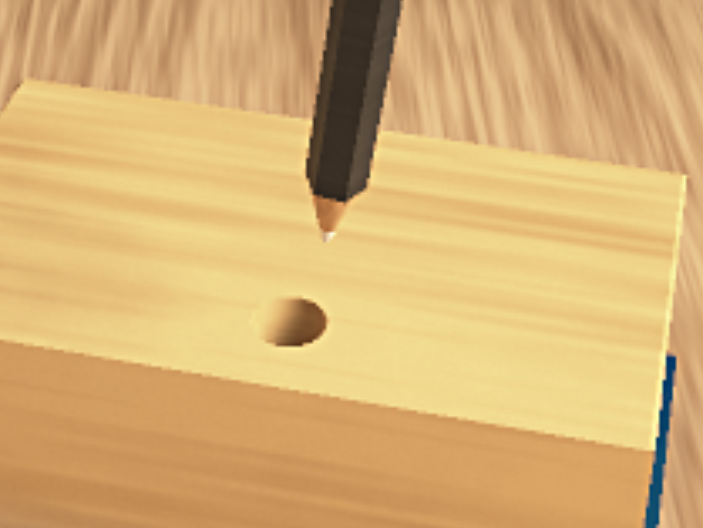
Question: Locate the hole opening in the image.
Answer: (289, 321)
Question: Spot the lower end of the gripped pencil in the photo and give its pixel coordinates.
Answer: (325, 240)
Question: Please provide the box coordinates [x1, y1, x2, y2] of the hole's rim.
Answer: [251, 297, 327, 346]
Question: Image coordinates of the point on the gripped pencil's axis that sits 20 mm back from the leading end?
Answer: (346, 117)
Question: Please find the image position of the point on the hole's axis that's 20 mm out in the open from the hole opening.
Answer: (290, 195)
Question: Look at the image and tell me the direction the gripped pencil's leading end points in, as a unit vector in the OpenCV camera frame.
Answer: [-0.13, 0.75, 0.65]
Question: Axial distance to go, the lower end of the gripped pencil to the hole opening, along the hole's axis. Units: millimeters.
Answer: 20 mm
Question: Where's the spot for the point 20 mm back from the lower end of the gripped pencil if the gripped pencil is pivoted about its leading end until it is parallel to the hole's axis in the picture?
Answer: (328, 99)
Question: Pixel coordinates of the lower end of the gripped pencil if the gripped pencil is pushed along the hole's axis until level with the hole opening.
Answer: (323, 368)
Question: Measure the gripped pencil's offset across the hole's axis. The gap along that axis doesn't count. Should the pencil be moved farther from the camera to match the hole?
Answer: Yes
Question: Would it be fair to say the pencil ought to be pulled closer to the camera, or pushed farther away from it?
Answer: pushed
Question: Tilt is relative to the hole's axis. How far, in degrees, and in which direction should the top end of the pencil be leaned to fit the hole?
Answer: 6° to the left
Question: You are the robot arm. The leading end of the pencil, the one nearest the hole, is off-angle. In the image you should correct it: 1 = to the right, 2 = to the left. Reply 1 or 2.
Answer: 1
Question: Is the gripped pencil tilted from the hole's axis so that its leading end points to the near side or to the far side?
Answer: Far side
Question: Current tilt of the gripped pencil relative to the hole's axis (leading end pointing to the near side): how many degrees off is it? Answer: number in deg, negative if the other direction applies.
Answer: -9
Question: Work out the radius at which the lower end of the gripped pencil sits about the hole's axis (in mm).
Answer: 10
